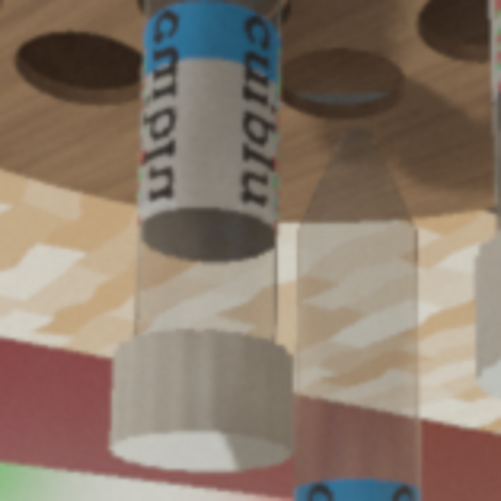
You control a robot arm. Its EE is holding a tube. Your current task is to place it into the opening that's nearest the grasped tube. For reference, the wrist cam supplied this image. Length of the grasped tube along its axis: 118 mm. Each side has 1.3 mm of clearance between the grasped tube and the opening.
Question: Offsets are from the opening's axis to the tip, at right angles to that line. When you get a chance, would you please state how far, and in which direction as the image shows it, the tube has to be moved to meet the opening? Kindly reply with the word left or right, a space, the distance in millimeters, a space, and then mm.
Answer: left 2.7 mm
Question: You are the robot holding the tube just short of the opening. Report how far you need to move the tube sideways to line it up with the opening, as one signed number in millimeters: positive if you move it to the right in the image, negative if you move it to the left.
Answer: -2.7 mm
